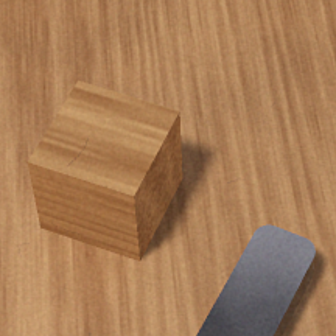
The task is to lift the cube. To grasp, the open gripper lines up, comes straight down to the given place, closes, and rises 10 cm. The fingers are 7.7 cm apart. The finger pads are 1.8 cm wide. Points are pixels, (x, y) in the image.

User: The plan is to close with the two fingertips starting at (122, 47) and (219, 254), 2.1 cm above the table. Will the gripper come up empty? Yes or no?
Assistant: Yes
